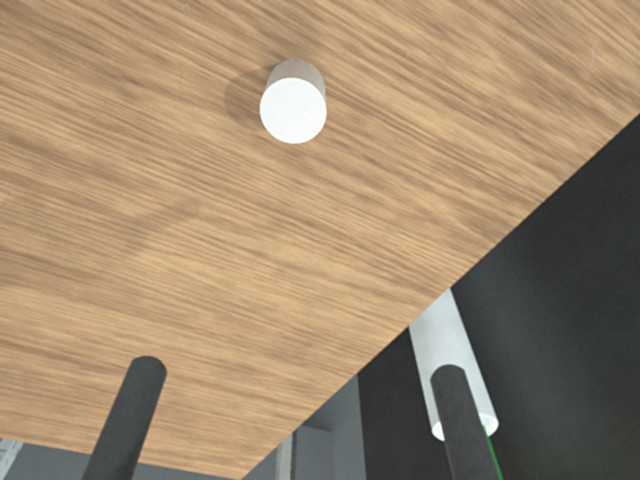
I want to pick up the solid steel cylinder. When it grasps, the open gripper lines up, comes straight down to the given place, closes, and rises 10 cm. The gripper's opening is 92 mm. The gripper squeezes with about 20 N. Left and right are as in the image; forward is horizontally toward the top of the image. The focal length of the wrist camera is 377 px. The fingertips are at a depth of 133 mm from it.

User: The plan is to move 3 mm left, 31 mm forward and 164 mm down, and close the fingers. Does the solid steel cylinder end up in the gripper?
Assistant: Yes

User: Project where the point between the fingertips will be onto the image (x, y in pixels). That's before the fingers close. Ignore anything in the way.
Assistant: (304, 106)

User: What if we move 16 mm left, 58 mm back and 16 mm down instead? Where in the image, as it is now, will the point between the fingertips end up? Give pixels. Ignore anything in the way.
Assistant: (273, 405)

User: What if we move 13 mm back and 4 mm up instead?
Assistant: (301, 398)

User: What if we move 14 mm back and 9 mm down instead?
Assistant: (302, 367)

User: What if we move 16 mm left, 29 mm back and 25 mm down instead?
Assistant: (269, 354)
